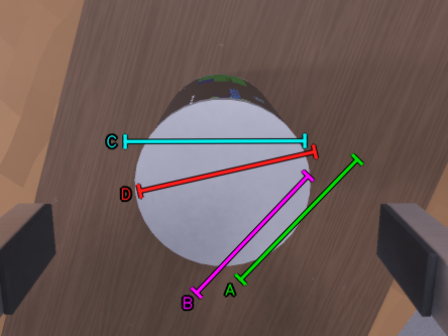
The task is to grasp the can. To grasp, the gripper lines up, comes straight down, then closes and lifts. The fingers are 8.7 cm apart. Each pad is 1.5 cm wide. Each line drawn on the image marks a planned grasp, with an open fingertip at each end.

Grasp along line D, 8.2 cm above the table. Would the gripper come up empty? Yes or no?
No
